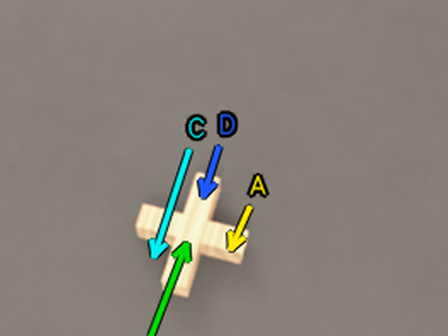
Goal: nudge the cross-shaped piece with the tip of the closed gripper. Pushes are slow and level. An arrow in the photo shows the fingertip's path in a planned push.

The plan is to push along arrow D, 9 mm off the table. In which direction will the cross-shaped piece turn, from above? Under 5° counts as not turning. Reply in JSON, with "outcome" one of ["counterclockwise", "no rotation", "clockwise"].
{"outcome": "no rotation"}

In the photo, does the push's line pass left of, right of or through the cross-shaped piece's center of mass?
Through it

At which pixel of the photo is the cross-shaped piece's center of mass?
(192, 234)
